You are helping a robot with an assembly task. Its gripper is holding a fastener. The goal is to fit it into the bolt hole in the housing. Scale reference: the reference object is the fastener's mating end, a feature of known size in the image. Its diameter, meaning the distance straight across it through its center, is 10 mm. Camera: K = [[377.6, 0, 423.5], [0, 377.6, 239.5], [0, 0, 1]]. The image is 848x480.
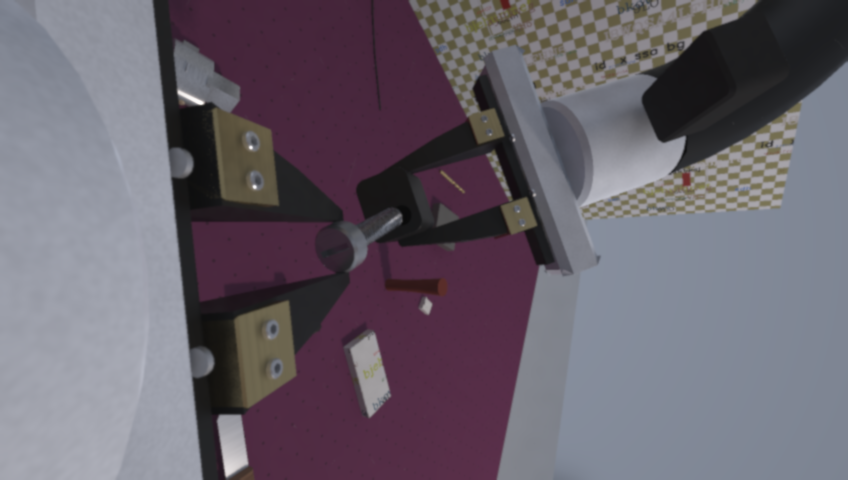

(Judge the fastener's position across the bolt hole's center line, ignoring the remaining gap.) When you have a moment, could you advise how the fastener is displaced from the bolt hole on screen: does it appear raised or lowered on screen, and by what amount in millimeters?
Lowered, 1 mm
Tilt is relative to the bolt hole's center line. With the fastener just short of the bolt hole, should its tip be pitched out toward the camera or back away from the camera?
Back away from the camera
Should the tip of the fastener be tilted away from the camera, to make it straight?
Yes
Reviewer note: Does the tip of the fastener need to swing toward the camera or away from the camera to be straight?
The tip needs to swing 7° away from the camera.
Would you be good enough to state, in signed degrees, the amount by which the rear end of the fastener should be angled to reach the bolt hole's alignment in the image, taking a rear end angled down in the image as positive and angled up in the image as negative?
-17°
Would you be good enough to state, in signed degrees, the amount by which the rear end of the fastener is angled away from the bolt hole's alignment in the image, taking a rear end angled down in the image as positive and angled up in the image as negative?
+17°
